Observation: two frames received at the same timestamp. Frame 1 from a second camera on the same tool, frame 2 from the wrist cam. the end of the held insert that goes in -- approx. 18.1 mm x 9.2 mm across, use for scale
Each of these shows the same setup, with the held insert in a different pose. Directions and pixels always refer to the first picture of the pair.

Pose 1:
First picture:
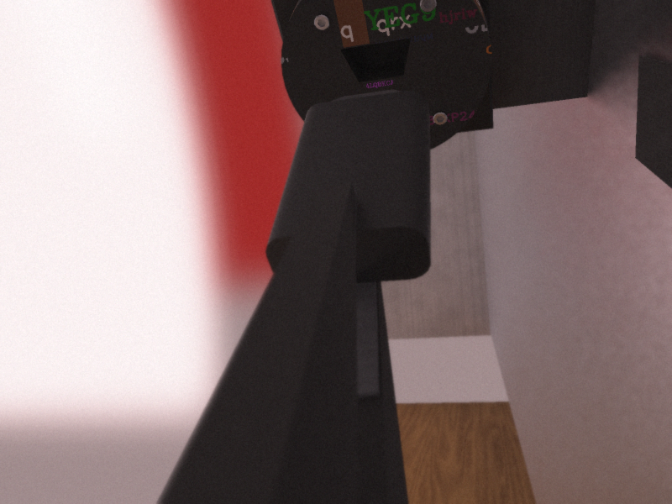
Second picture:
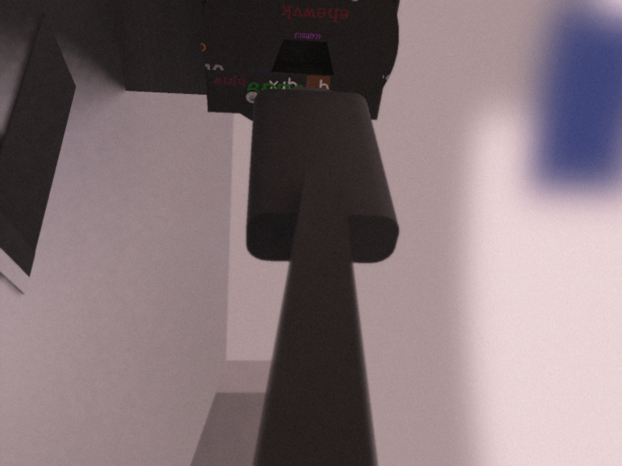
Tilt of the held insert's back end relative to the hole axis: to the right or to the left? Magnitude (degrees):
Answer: 0°
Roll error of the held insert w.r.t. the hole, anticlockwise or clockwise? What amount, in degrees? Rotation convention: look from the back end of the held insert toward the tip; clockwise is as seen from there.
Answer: 0°
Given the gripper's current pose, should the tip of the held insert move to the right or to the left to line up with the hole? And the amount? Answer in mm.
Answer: right, 0.6 mm
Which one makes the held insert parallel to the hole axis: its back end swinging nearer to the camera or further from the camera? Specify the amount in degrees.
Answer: 0°
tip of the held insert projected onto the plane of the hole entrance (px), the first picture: [376, 61]
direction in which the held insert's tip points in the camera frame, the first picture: [0.12, -0.68, 0.72]

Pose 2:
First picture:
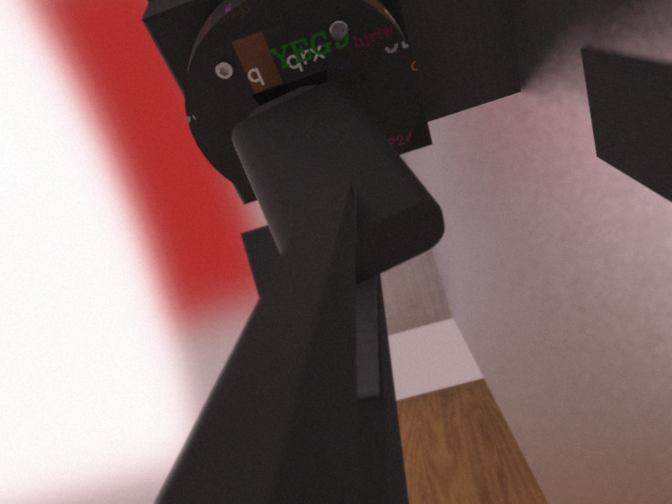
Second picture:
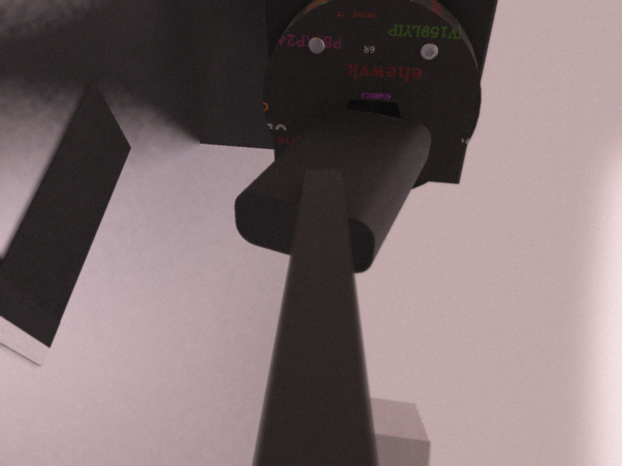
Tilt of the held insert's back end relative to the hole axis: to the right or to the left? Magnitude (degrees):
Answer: right, 15°
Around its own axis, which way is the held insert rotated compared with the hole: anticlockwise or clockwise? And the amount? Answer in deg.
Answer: clockwise, 1°
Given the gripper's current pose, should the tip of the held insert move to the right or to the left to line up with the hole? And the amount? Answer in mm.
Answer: right, 3.4 mm
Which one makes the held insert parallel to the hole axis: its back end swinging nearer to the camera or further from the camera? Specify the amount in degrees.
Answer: nearer, 1°
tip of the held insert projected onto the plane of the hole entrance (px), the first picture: [282, 102]
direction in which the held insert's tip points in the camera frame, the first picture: [-0.34, -0.64, 0.68]

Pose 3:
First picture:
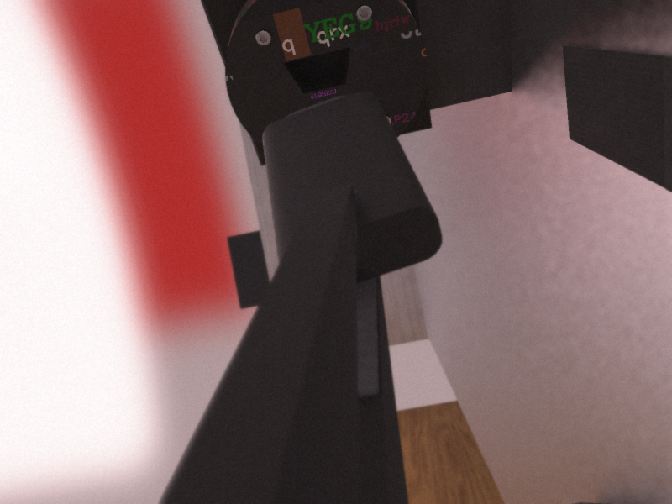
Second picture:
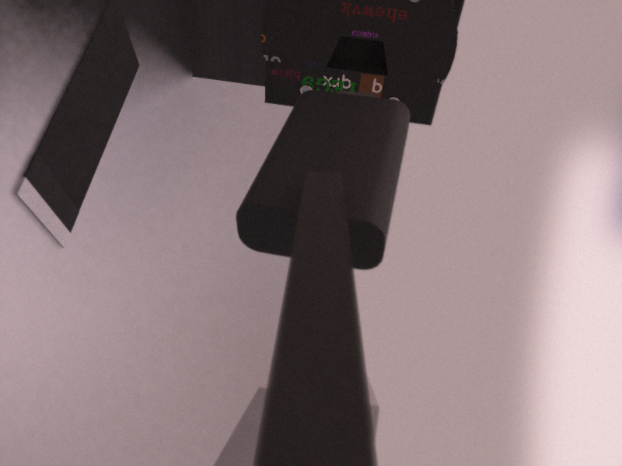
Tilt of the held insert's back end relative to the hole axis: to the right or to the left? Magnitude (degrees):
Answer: right, 6°
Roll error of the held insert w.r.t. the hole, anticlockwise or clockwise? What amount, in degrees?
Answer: anticlockwise, 4°
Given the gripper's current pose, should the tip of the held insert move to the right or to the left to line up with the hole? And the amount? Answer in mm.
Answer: right, 1.5 mm
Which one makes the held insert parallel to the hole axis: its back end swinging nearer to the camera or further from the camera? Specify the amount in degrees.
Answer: further, 1°
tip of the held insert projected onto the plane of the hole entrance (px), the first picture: [315, 69]
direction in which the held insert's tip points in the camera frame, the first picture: [-0.16, -0.63, 0.76]

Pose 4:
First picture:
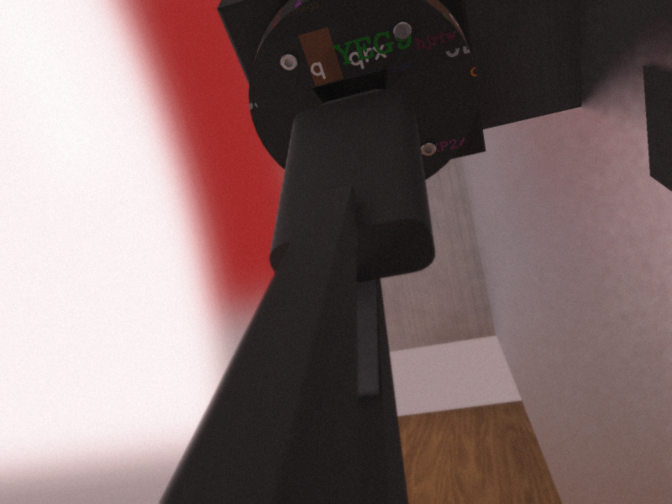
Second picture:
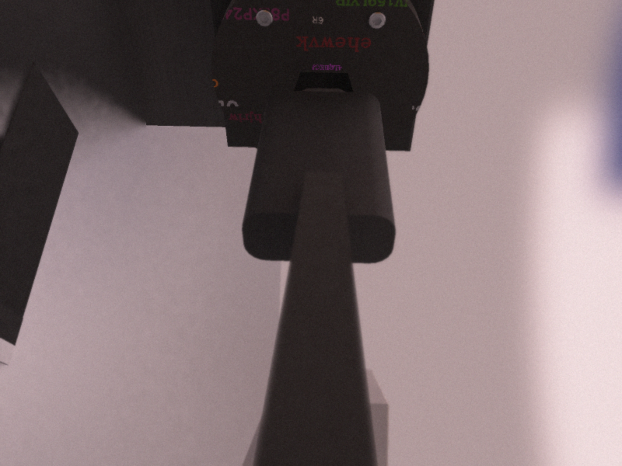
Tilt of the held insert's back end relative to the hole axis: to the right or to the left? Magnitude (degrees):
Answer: 0°
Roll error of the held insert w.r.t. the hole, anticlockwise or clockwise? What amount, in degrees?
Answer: 0°
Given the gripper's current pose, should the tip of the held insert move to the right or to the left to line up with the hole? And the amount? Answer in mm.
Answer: 0.0 mm
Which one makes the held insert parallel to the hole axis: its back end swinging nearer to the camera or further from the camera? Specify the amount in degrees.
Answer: 0°
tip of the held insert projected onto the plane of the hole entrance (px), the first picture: [354, 97]
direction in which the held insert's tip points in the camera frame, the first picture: [0.03, -0.67, 0.74]
